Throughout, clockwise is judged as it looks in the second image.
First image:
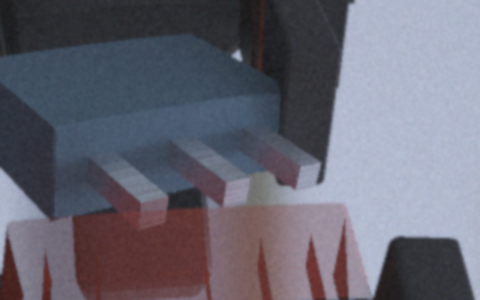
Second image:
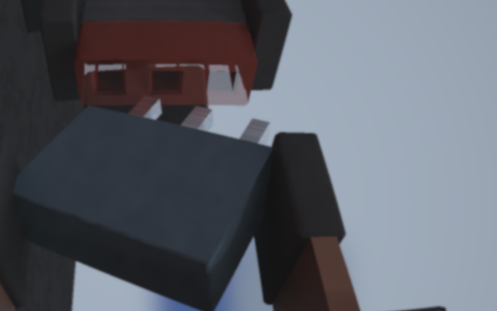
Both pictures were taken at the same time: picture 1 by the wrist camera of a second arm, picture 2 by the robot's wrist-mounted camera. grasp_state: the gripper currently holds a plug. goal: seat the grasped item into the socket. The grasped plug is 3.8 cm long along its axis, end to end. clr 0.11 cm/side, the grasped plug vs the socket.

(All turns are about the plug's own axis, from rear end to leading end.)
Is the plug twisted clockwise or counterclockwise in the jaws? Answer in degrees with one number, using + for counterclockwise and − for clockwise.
9
